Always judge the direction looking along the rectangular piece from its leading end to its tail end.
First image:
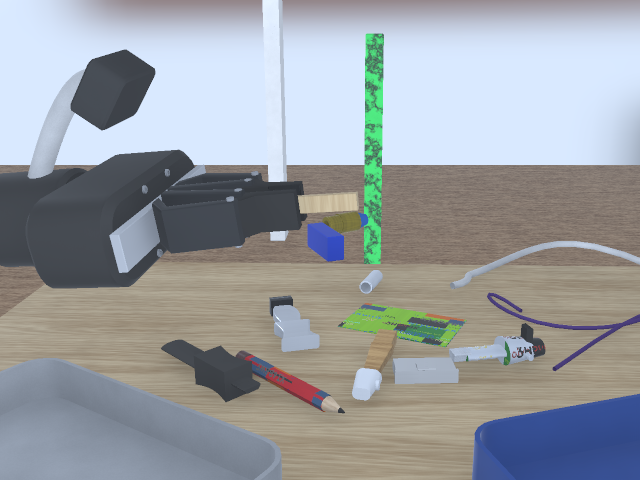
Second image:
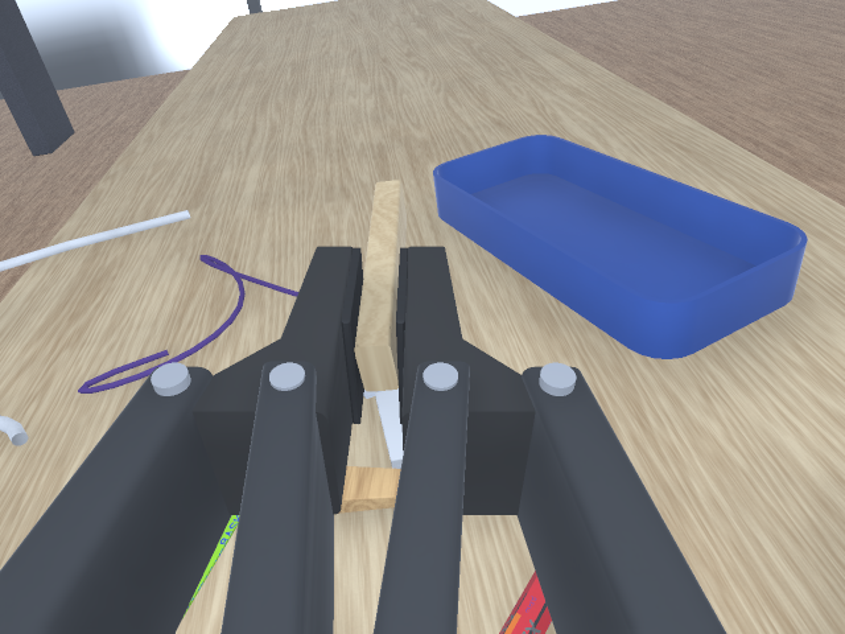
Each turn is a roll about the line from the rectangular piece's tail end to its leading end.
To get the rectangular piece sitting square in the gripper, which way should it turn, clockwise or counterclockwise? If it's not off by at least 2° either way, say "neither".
Counterclockwise
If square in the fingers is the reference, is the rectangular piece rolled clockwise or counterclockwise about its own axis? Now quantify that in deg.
Clockwise, 7°
